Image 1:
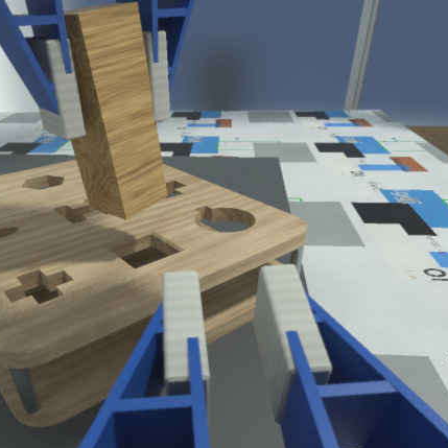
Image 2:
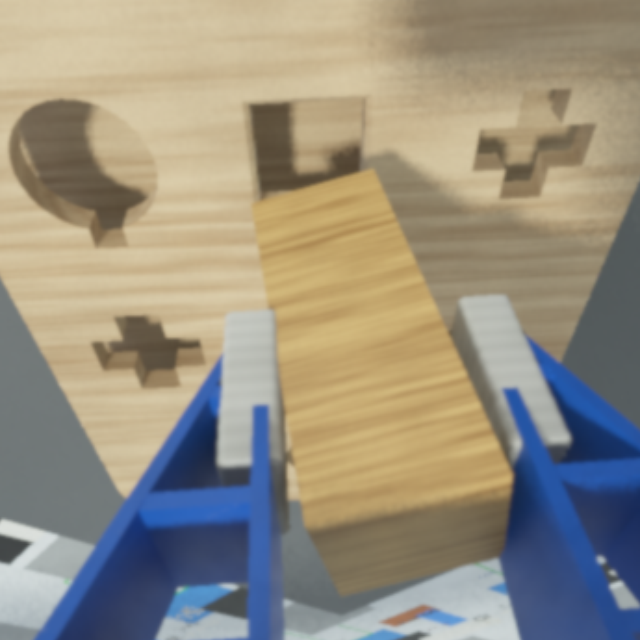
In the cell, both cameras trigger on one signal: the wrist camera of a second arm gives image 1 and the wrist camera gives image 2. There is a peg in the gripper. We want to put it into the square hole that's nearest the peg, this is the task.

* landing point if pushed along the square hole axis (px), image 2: (318, 183)
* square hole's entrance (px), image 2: (309, 159)
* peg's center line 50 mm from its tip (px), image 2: (398, 486)
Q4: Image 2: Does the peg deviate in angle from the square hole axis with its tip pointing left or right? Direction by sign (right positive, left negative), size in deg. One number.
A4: -7
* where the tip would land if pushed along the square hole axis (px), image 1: (133, 244)
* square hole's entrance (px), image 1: (144, 248)
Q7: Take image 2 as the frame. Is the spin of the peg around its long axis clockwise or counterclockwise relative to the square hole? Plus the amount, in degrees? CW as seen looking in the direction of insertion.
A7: counterclockwise, 10°
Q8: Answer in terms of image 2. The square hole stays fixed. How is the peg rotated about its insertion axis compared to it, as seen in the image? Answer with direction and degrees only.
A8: counterclockwise 10 degrees
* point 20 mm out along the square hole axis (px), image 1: (139, 197)
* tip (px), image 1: (128, 201)
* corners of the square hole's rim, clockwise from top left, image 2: (248, 106), (366, 100), (362, 204), (259, 209)
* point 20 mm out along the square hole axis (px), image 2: (314, 220)
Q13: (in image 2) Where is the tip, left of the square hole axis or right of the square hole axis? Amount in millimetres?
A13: right, 1.3 mm
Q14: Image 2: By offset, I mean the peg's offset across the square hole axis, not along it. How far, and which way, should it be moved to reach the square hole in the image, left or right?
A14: 1.3 mm left
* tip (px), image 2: (323, 236)
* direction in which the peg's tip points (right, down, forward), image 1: [0.11, 0.75, 0.65]
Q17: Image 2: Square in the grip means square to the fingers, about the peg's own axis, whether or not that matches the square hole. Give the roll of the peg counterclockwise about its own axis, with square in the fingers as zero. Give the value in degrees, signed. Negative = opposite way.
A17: 10
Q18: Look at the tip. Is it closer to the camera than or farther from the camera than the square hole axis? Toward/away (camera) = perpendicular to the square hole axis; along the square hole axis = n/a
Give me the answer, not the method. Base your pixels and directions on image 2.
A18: farther
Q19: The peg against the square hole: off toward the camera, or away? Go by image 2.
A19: away
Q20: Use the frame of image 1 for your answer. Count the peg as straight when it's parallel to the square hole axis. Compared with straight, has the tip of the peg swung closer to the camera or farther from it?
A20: farther
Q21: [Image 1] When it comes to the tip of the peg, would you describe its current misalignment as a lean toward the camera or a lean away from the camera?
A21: Away
